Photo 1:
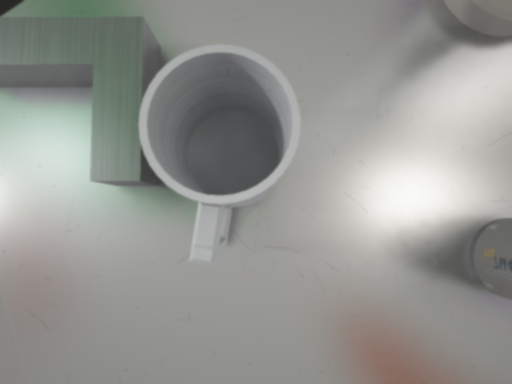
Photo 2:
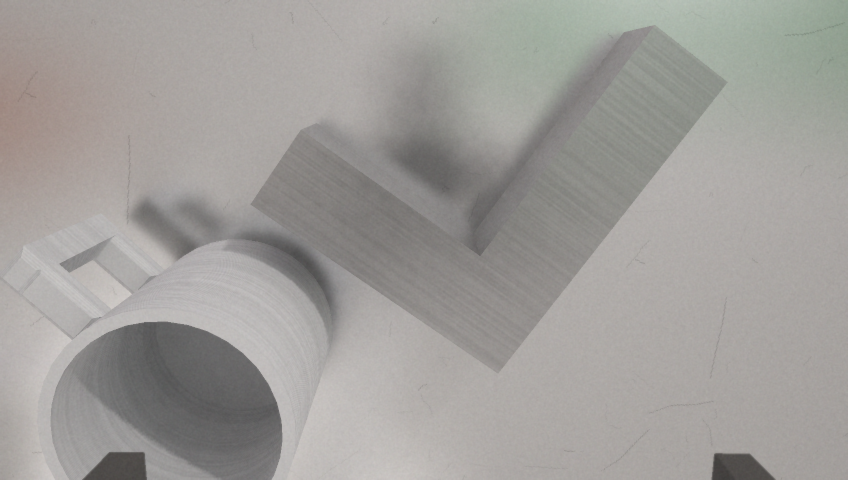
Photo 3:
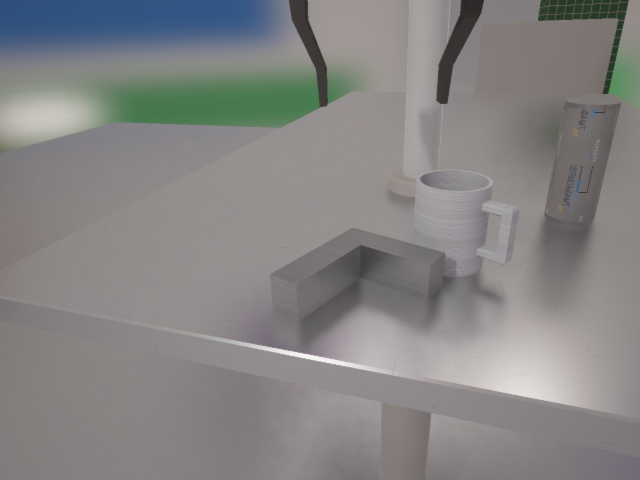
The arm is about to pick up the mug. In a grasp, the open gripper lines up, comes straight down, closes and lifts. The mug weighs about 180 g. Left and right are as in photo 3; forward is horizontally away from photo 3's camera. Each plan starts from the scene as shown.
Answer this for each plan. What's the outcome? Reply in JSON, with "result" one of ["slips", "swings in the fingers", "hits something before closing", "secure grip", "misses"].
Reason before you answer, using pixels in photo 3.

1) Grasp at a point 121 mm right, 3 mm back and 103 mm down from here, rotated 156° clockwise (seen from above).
Open fingertips: [472, 225] and [552, 209]
Their height above the table: 54 mm
Way in: a finger hits the mug at [463, 191].
Answer: {"result": "hits something before closing"}

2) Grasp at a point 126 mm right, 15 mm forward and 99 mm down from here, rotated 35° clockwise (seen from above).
Open fingertips: [466, 197] and [565, 216]
Their height above the table: 58 mm
Way in: a finger hits the mug at [466, 172].
Answer: {"result": "hits something before closing"}
